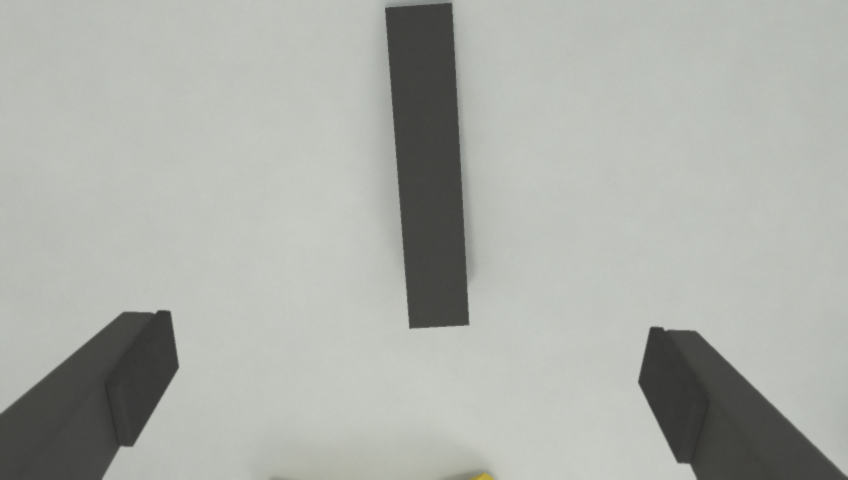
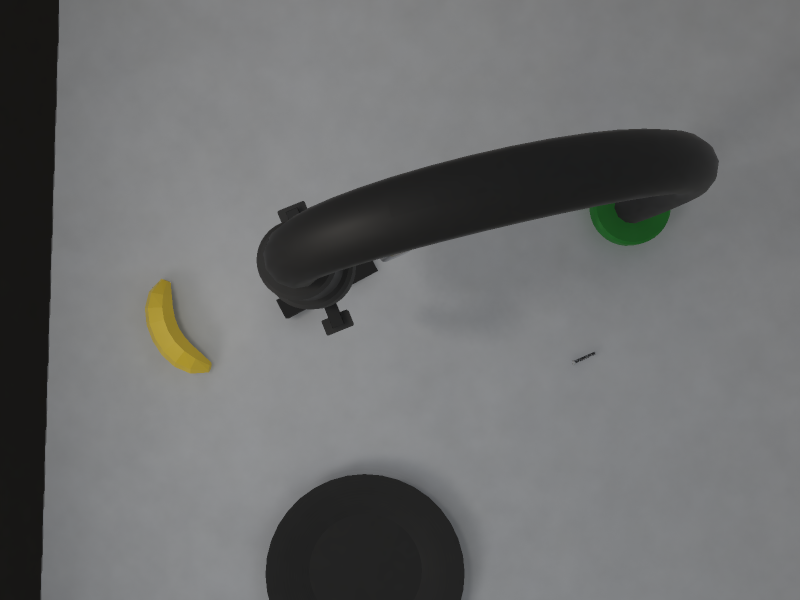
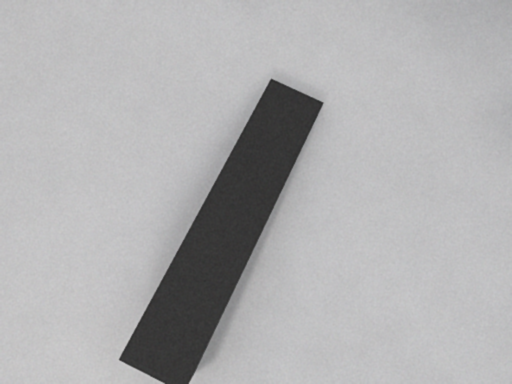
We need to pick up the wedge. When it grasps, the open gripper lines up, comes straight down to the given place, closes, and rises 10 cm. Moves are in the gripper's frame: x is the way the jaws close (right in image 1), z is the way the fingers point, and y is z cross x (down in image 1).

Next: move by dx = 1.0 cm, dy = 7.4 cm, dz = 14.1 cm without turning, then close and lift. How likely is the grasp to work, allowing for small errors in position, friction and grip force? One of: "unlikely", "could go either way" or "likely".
likely

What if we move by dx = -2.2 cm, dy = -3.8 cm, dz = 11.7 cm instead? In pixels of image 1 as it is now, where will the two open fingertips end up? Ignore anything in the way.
[220, 30] and [482, 40]

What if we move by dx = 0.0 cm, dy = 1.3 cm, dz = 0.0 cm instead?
[184, 394] and [630, 409]

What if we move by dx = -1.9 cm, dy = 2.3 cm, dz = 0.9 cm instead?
[113, 402] and [518, 415]

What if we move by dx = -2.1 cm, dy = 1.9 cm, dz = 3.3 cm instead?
[147, 324] and [499, 336]

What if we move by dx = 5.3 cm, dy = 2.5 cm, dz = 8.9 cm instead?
[446, 254] and [703, 263]

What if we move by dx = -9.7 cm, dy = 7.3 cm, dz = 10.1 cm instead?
[34, 342] and [262, 349]

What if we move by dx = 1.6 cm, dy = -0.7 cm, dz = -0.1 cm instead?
[260, 311] and [739, 328]
